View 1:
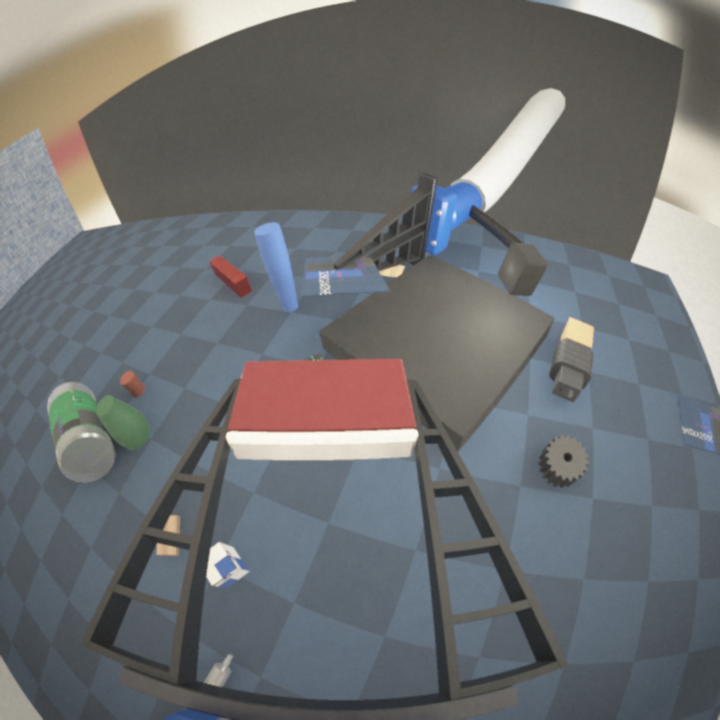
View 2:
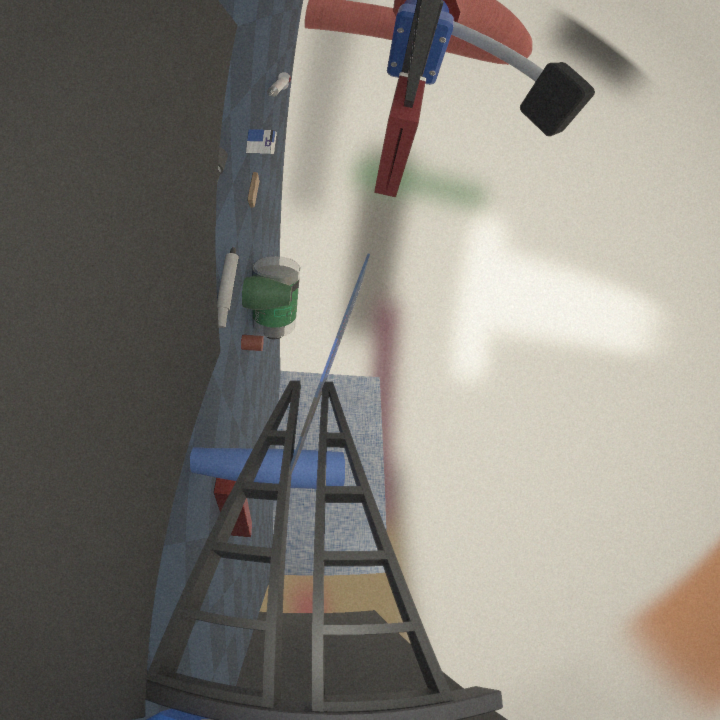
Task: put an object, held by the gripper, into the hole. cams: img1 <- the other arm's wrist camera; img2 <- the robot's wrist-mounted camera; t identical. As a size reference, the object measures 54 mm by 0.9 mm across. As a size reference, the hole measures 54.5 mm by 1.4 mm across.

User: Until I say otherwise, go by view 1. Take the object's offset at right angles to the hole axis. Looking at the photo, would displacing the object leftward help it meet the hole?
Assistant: Yes

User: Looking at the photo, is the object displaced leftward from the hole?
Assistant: No

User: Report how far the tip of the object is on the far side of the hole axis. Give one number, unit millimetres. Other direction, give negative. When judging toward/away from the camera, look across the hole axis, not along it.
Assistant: 3

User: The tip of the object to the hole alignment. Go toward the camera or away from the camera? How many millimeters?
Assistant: 3 mm toward

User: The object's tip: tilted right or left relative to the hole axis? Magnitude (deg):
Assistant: 4 deg right

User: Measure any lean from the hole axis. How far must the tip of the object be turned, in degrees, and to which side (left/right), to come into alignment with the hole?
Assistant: 4 degrees, left

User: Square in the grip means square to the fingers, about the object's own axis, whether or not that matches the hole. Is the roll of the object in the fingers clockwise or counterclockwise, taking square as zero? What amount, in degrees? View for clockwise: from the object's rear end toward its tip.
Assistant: 1 deg counterclockwise

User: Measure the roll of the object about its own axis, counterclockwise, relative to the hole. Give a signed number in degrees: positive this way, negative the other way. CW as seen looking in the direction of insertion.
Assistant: -1

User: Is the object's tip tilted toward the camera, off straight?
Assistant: Yes.

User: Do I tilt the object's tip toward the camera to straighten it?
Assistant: No.
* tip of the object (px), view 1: (346, 293)
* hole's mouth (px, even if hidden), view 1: (323, 372)
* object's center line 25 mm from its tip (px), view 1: (343, 279)
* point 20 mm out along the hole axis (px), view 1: (324, 342)
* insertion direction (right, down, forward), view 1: [0.06, 0.67, -0.74]
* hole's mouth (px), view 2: (393, 162)
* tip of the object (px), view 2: (363, 274)
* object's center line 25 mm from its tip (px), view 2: (342, 330)
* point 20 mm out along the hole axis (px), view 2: (387, 191)
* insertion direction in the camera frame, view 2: [0.19, -0.98, 0.09]
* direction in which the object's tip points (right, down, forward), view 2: [0.34, -0.94, 0.03]
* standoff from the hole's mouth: 71 mm
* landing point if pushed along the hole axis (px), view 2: (390, 147)
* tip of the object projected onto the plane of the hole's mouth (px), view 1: (349, 376)
